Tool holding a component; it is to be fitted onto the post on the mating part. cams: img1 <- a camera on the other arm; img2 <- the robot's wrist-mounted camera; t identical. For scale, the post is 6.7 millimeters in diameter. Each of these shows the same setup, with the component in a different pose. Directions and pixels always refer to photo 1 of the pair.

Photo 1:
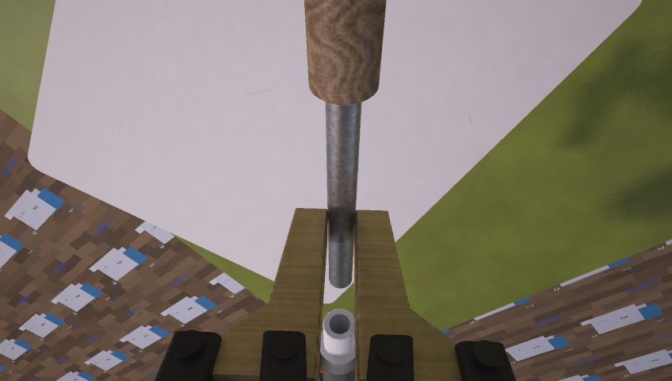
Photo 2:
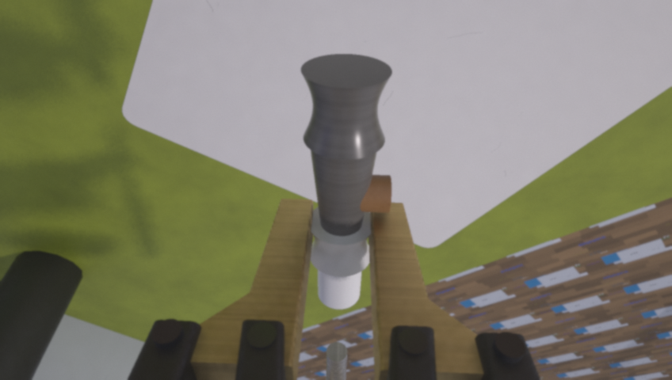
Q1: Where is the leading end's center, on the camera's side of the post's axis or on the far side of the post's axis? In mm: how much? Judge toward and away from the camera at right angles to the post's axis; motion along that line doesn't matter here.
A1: 0.0 mm
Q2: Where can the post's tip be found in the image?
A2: (340, 278)
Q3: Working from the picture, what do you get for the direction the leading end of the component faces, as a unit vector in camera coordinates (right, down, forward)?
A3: [0.00, -0.69, -0.73]

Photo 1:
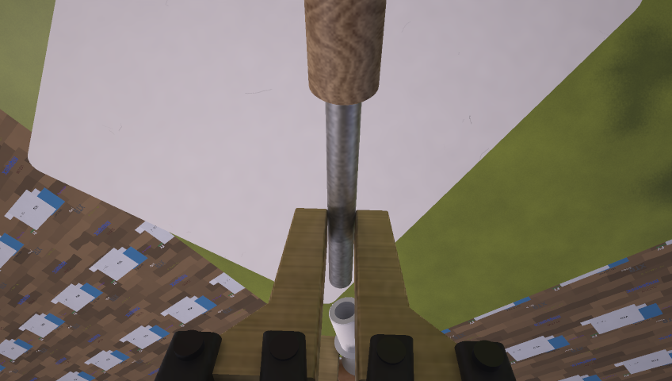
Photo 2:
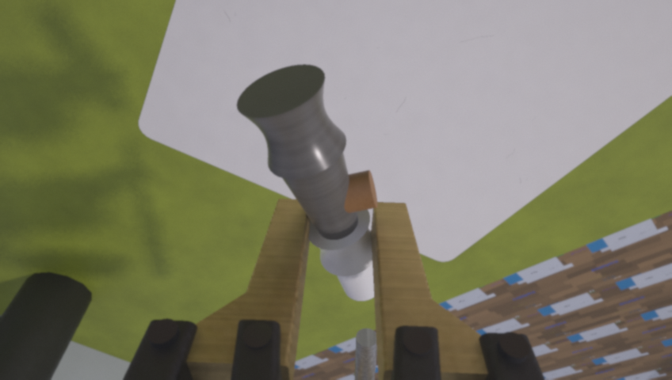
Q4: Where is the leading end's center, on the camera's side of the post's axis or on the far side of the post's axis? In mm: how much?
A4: far side, 1.2 mm
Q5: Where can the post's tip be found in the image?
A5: (340, 278)
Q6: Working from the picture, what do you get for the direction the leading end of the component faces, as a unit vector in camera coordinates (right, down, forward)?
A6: [-0.25, -0.80, -0.54]

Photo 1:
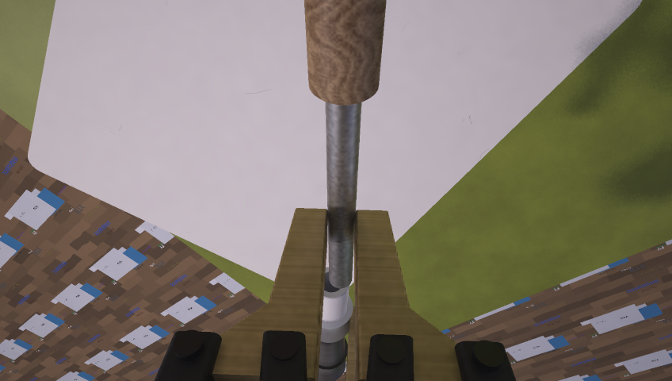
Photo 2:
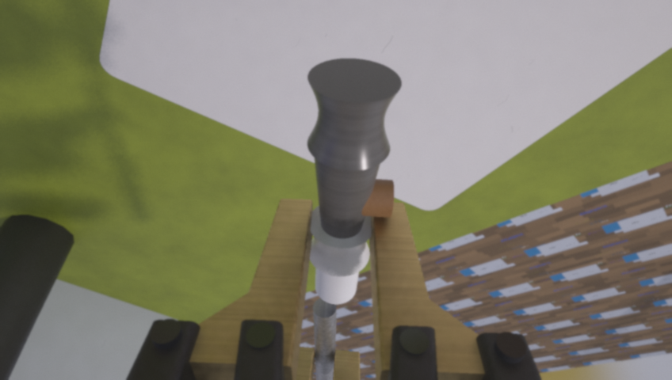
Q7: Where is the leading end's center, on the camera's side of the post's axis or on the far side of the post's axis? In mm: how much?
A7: far side, 2.7 mm
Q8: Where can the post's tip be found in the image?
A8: (340, 278)
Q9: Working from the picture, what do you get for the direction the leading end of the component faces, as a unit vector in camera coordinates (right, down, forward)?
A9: [0.04, -0.69, -0.72]

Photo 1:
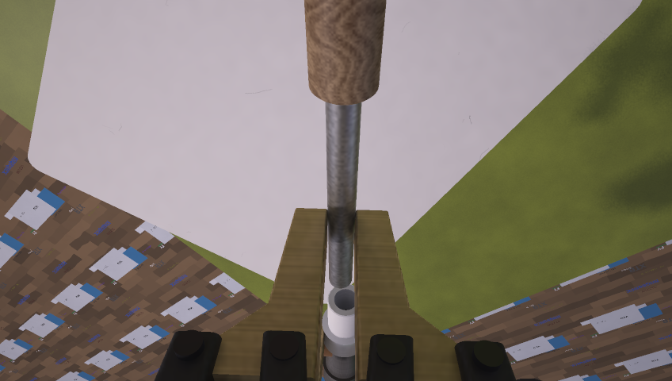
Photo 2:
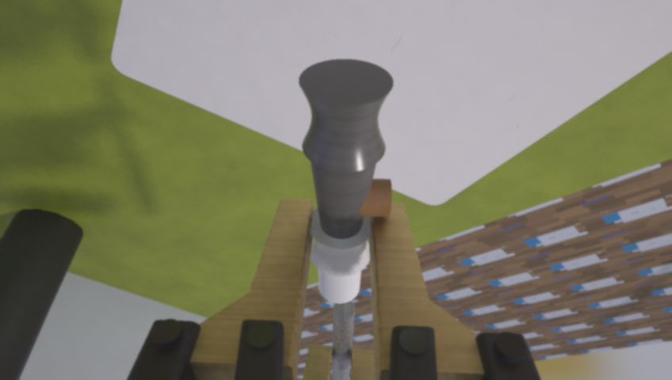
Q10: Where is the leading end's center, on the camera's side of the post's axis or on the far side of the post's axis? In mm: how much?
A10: camera's side, 0.2 mm
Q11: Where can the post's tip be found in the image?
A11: (340, 278)
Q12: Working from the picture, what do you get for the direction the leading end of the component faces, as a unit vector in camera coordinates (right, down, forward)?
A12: [0.00, -0.69, -0.73]

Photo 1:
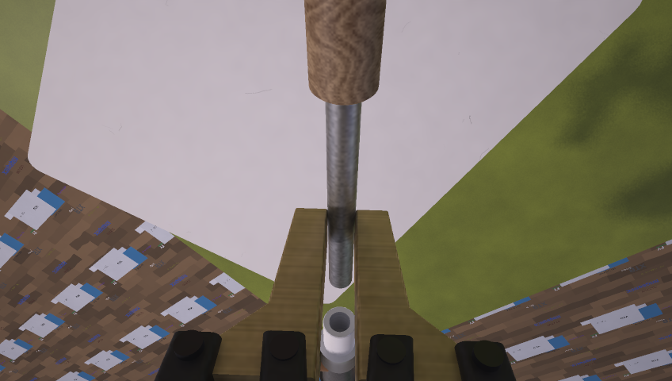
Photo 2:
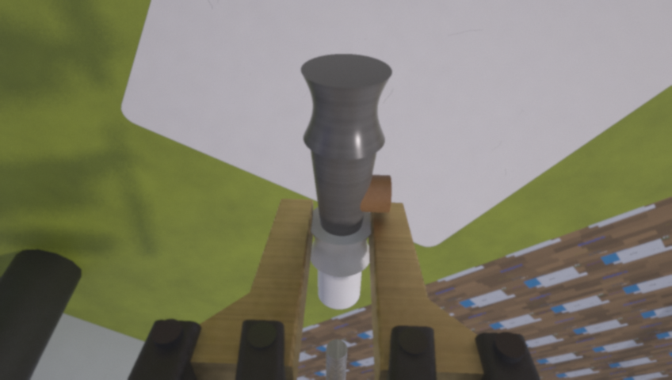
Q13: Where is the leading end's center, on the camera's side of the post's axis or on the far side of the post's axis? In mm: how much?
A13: 0.0 mm
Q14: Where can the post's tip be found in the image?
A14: (340, 278)
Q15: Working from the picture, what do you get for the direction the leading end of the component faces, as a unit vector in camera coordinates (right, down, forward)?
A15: [0.00, -0.69, -0.73]

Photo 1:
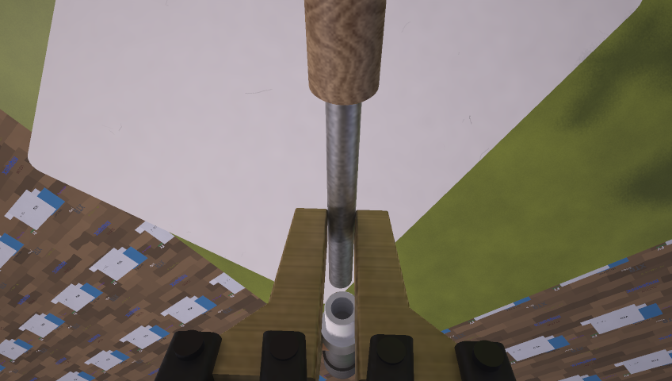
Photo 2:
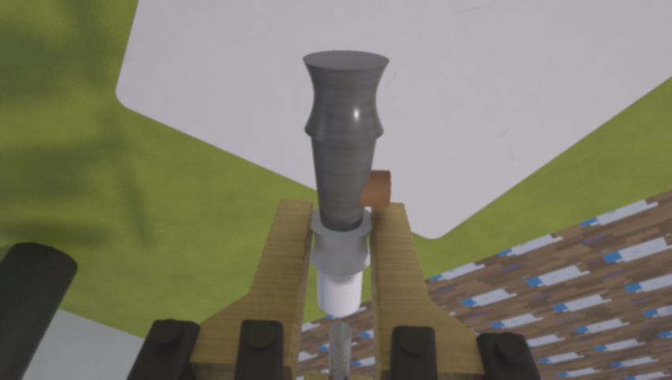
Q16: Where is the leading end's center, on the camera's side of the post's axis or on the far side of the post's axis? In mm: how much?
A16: camera's side, 1.1 mm
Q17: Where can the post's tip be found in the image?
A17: (340, 278)
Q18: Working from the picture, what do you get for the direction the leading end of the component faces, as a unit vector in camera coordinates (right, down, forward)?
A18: [-0.01, -0.59, -0.81]
